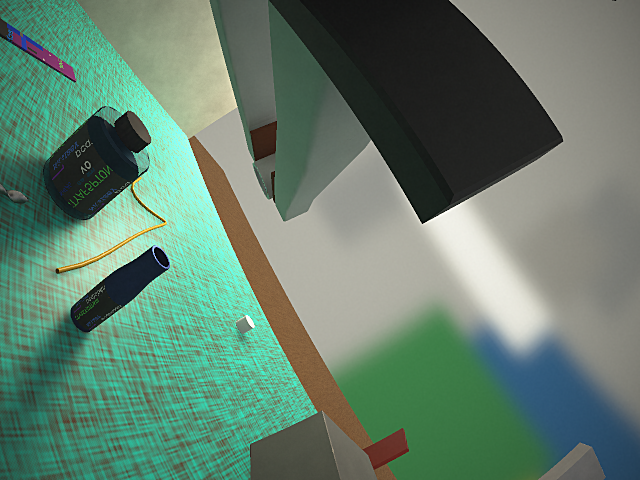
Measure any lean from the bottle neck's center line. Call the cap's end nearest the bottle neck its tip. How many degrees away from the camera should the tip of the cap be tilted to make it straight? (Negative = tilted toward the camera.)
9°
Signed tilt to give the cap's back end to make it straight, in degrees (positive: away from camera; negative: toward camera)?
-9°
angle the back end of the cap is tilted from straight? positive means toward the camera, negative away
-9°
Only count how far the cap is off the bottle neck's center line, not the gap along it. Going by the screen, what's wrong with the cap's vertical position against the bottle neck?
It's high
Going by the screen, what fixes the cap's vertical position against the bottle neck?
Bring it lower
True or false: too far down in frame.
False
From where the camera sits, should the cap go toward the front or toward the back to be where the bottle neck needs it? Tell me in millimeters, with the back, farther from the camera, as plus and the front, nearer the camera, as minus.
+6.0 mm
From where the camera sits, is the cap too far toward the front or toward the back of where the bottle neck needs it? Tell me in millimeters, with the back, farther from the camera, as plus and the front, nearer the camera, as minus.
-6.0 mm
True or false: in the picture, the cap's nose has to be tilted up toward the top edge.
False
